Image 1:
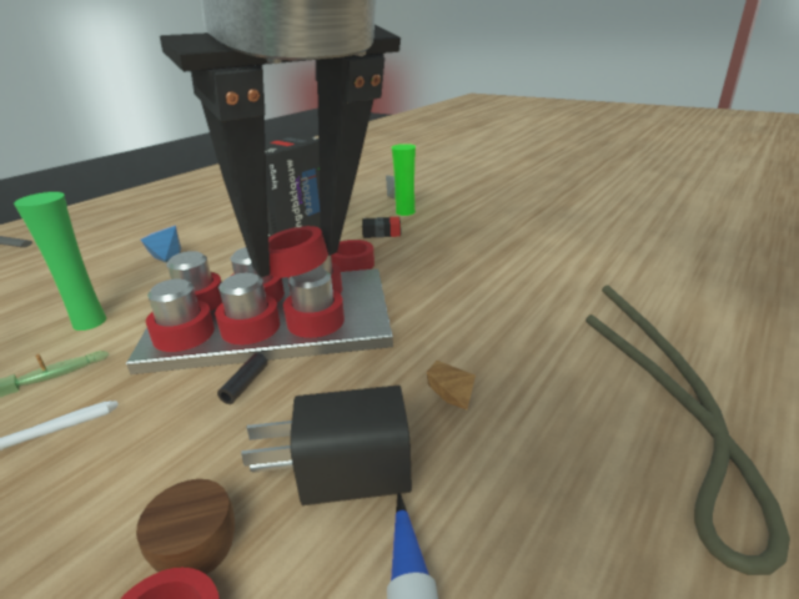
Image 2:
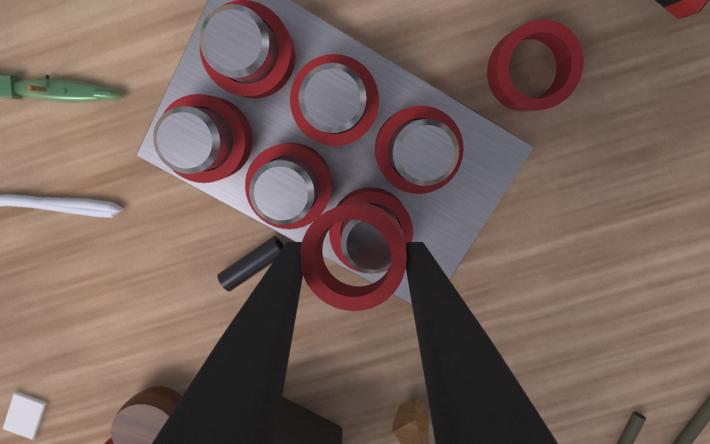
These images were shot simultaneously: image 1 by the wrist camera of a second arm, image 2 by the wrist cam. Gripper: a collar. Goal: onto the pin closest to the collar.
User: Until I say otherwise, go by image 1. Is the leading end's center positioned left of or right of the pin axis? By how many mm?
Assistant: Left, 4.9 mm
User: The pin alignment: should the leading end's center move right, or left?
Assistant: Right
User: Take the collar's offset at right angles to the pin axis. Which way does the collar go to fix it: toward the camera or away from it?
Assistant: Away from the camera, 2.2 mm.
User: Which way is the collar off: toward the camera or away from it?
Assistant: Toward the camera, 2.2 mm.
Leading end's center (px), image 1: (298, 262)
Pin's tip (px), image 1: (309, 274)
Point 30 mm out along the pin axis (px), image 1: (302, 221)
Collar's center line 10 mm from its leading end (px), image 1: (292, 245)
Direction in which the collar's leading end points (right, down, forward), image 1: [0.19, 0.85, 0.48]
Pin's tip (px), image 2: (372, 244)
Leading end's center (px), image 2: (357, 251)
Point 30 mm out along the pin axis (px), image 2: (376, 271)
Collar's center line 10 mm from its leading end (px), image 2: (353, 256)
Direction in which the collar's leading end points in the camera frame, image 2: [0.12, -0.10, 0.99]
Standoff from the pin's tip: 8.9 mm
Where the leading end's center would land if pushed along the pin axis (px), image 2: (357, 244)
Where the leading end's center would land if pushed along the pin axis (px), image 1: (300, 277)
